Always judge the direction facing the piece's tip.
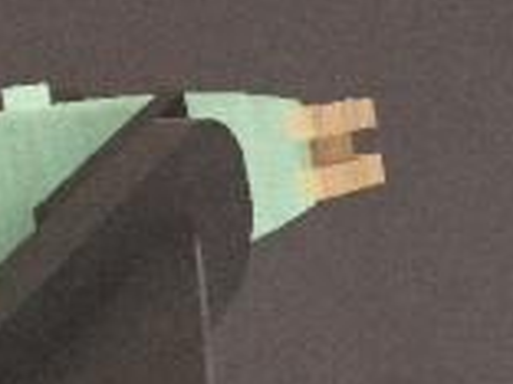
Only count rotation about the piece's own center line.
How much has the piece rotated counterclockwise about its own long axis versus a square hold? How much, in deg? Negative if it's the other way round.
-7
